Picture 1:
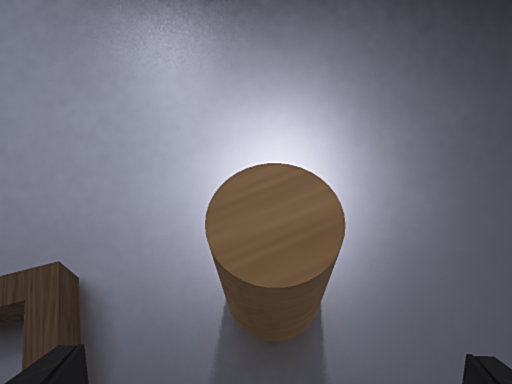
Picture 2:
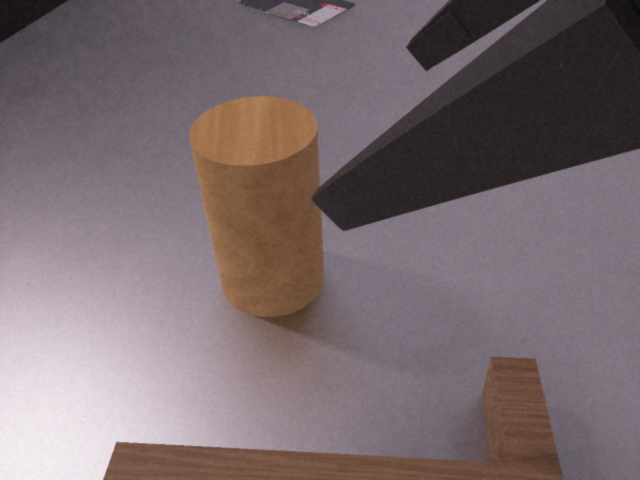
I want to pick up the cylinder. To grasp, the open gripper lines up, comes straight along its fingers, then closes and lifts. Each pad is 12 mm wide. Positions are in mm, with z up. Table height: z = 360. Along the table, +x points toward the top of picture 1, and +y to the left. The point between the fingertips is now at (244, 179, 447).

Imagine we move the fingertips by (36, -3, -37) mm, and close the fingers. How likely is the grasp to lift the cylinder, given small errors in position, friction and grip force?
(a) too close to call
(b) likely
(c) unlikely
b

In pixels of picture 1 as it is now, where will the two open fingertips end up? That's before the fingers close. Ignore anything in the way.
(157, 275) and (399, 280)
